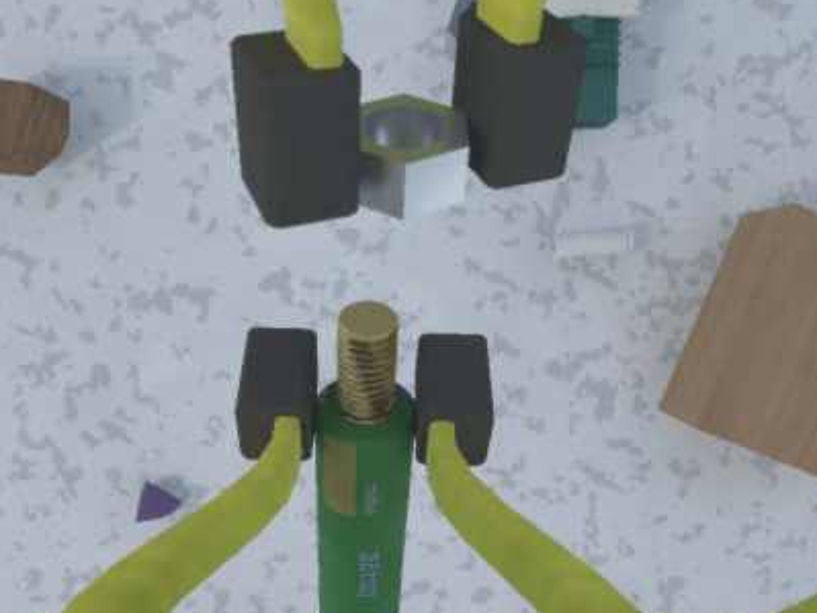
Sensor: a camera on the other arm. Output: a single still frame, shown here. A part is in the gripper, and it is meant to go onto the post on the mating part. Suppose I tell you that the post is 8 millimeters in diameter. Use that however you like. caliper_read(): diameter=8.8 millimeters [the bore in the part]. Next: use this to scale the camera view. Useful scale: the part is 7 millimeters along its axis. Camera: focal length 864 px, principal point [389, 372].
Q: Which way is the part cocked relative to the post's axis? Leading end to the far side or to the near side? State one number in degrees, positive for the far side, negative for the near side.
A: 2
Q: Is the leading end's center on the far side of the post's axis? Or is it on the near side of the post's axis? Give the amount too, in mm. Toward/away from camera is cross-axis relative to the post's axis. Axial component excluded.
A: Near side, 1.7 mm
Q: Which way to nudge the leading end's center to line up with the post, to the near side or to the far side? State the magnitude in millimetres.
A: Far side, 1.7 mm
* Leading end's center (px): [402, 183]
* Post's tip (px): [368, 318]
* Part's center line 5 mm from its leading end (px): [404, 142]
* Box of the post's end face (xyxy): [338, 299, 398, 337]
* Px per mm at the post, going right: 7.9
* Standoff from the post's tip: 20.4 mm
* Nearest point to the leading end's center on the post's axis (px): [372, 174]
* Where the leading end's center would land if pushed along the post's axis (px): [394, 327]
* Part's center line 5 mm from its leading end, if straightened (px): [405, 141]
